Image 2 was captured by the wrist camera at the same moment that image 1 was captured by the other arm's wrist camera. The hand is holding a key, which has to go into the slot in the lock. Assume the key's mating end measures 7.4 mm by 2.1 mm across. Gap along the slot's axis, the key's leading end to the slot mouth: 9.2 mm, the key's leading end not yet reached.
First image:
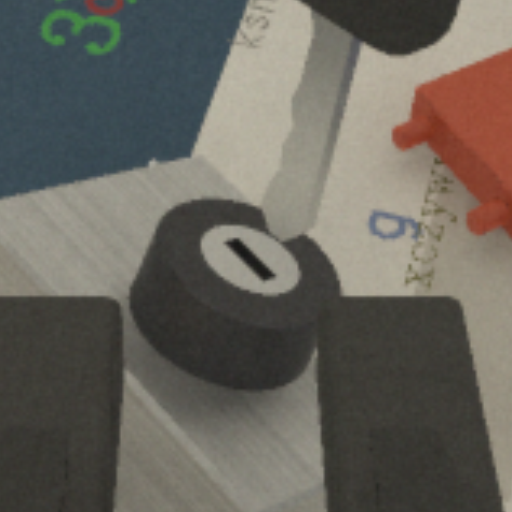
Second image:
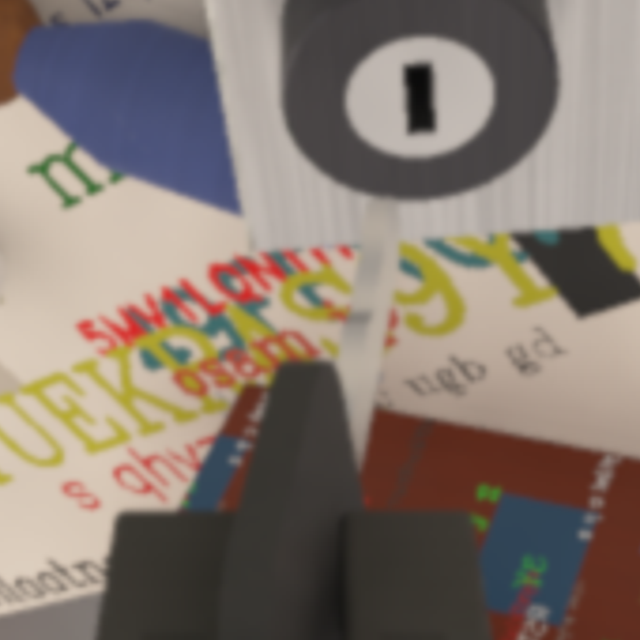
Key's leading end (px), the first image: (281, 234)
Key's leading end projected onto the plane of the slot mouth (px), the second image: (383, 143)
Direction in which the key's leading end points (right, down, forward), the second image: [0.16, -0.69, 0.70]
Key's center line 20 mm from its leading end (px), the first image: (314, 99)
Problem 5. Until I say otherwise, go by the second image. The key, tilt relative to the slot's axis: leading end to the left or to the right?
Right
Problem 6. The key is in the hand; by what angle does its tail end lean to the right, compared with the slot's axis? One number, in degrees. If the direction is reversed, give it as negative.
-8.9
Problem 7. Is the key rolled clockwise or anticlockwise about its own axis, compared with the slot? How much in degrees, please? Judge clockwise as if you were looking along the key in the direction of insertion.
3.3 degrees anticlockwise
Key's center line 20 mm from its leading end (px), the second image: (356, 358)
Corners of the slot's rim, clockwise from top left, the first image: (223, 241), (238, 237), (278, 277), (263, 281)
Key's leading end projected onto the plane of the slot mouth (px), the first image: (255, 289)
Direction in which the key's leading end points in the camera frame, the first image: [-0.17, 0.79, 0.59]
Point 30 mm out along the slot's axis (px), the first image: (339, 70)
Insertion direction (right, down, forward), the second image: [0.00, -0.76, 0.65]
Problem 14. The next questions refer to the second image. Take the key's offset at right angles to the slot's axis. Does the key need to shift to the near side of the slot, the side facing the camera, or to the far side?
near
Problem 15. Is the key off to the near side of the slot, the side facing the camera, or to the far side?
far
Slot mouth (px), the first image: (250, 259)
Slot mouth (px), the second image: (419, 98)
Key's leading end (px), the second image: (387, 209)
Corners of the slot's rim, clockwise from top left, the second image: (402, 63), (433, 61), (436, 132), (407, 134)
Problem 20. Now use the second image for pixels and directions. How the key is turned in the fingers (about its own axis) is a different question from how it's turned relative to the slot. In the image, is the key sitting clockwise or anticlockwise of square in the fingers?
anticlockwise
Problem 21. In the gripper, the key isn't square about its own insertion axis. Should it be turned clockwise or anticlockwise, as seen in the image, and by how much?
clockwise, 9.2°
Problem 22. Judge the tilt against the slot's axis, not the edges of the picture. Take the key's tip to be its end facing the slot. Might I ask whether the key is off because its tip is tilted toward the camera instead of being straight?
No
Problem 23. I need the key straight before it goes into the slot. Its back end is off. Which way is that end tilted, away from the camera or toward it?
Toward the camera.
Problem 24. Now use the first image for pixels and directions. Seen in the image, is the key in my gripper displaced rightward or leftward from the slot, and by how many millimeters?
Rightward, 2.1 mm
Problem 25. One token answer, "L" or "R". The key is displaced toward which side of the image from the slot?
R
